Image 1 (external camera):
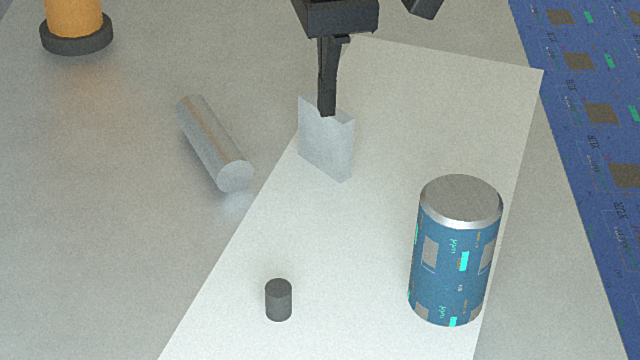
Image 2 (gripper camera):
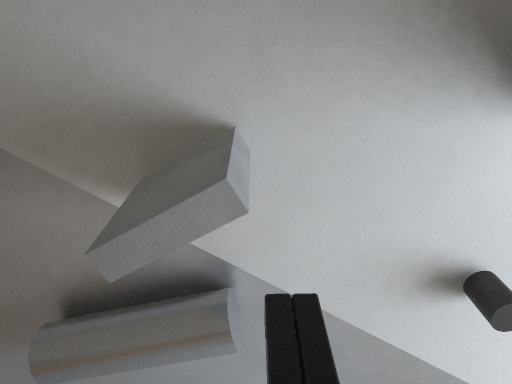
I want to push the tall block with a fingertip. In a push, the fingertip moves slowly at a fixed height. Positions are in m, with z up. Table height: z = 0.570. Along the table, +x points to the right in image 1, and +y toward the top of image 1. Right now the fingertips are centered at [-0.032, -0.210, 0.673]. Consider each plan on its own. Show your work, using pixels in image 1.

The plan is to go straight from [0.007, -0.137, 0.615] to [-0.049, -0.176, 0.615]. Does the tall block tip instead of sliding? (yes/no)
Center of mass: [324, 137]
Path: [361, 117] to [307, 138]
The push is 0.045 m up, and the edge of the base is 0.009 m past the center of mass.
Tipping takes table friction over about 0.2, and most tables have more.
Answer: yes

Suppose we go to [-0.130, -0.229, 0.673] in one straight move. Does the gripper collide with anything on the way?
Path of the gripper's tip: [326, 111] to [218, 122]
Height above the table: 0.103 m to 0.103 m
Nothing is in the way.
Answer: No

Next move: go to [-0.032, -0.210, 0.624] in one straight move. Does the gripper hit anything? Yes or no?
Path of the gripper's tip: [326, 111] to [324, 153]
Height above the table: 0.103 m to 0.054 m
Nothing is in the way.
Answer: No

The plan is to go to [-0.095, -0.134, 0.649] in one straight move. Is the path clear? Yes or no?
Path of the gripper's tip: [326, 111] to [262, 86]
Height above the table: 0.103 m to 0.079 m
Nothing is in the way.
Answer: Yes
